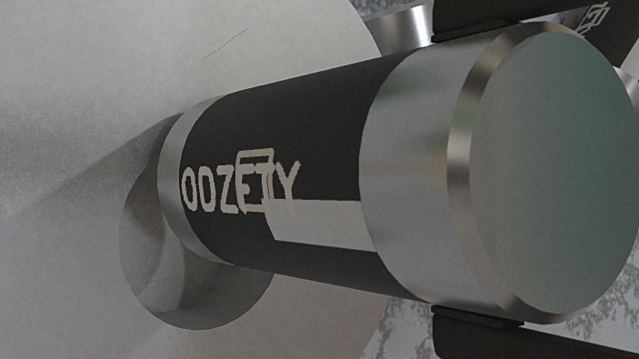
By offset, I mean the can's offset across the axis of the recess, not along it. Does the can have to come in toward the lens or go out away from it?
in
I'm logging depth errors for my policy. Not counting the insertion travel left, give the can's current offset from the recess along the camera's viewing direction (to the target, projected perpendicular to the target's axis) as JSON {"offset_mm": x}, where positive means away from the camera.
{"offset_mm": 2}
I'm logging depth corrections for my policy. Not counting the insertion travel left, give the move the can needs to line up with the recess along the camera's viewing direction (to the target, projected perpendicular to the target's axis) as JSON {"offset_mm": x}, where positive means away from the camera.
{"offset_mm": -2}
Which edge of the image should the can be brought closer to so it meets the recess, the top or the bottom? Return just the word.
bottom
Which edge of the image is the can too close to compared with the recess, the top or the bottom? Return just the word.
top
